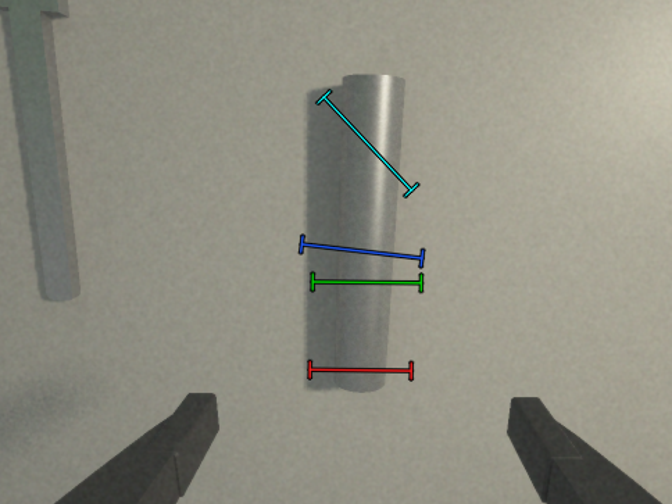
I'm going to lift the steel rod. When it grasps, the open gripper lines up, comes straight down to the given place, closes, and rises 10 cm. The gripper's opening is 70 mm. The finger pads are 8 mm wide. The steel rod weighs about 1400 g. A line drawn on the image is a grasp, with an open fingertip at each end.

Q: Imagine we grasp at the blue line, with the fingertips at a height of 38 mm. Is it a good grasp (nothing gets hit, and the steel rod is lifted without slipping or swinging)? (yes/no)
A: no
